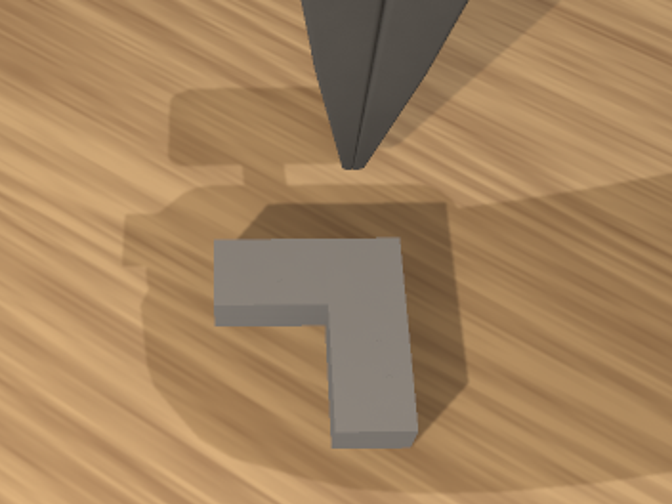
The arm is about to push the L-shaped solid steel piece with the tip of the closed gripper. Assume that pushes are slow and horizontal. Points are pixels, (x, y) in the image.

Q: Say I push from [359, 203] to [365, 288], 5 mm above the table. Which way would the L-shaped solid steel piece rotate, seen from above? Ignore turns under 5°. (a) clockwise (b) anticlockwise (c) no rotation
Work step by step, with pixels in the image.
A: In the image, it goes mostly down.
The center of mass is at [332, 319]. Projected to the push's height, it's at [331, 324].
The push's line passes right of the center of mass.
Pushing down, right of the center of mass, turns it clockwise.
Answer: a
